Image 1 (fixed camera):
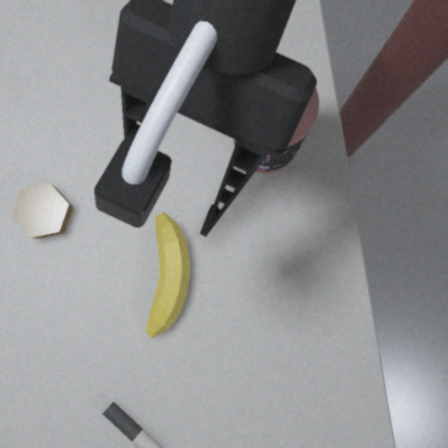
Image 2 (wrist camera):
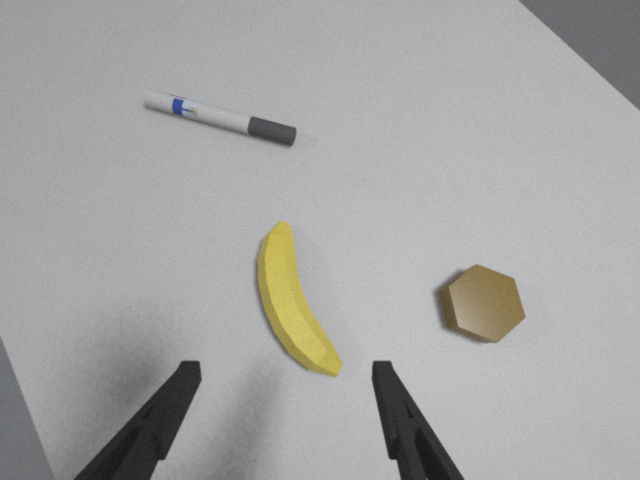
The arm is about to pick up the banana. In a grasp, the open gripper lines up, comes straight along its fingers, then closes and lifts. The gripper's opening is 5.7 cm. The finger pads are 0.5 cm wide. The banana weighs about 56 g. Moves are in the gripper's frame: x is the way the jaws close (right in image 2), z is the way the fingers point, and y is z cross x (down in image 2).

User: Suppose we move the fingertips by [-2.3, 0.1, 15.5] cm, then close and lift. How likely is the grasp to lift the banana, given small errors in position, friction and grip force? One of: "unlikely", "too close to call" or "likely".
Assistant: too close to call

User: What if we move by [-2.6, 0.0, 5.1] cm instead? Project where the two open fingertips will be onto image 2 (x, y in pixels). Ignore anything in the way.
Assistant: [179, 300] and [301, 300]

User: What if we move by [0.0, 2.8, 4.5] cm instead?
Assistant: [236, 358] and [355, 357]
